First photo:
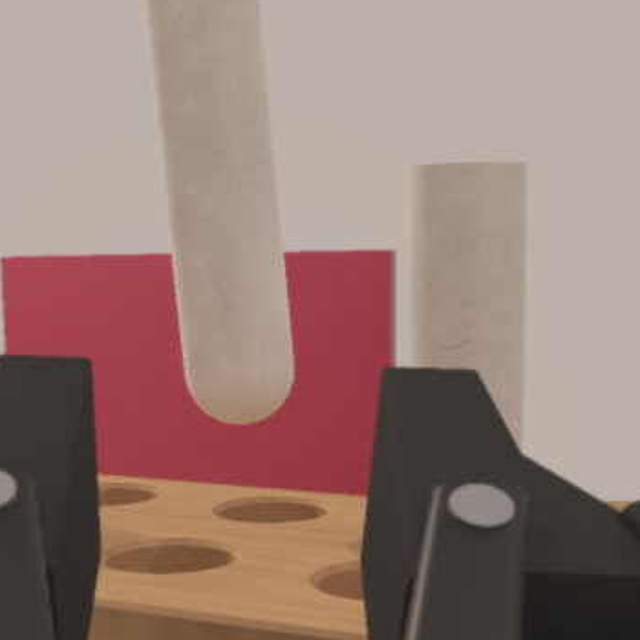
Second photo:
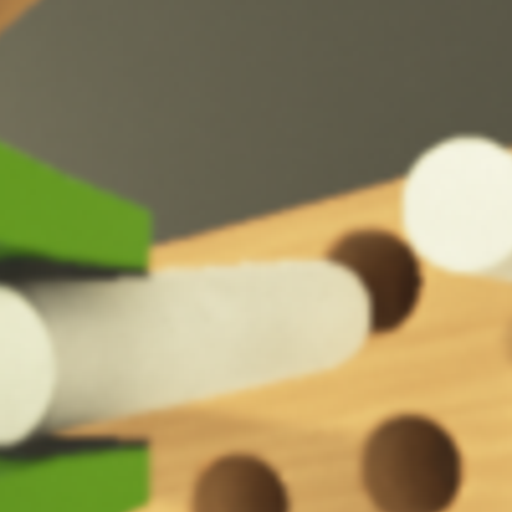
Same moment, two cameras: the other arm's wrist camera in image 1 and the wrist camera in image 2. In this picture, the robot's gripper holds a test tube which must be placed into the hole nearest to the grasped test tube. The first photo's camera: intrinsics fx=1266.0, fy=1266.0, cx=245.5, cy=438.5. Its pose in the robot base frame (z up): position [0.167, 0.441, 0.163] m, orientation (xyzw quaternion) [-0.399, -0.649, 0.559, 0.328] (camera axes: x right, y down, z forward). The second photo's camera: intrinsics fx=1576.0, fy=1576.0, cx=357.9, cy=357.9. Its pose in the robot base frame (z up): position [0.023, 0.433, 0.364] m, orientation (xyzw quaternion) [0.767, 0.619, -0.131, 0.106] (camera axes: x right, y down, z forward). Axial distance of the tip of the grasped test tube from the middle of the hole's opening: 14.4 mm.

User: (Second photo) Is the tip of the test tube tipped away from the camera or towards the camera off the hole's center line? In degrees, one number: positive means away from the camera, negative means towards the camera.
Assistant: -1.3

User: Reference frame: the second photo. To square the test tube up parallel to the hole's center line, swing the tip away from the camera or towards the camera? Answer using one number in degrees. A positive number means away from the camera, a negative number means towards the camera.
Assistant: 1.3

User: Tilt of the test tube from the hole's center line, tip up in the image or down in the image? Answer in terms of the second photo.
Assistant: Up

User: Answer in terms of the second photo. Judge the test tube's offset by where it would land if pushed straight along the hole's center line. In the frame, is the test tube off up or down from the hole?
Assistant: down

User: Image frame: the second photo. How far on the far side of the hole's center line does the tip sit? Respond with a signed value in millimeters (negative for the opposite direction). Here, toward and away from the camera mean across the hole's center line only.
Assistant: 0.2

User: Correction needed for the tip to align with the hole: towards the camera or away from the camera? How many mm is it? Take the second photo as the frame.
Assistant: Towards, 0.2 mm
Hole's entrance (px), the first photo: [272, 508]
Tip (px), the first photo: [244, 422]
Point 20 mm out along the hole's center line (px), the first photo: [270, 382]
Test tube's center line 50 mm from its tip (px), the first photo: [210, 85]
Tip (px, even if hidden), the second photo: [335, 312]
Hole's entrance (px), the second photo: [370, 282]
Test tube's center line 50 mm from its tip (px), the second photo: [185, 334]
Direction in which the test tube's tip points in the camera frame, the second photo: [0.36, -0.08, 0.93]
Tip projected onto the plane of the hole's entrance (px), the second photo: [365, 314]
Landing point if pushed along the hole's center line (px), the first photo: [246, 514]
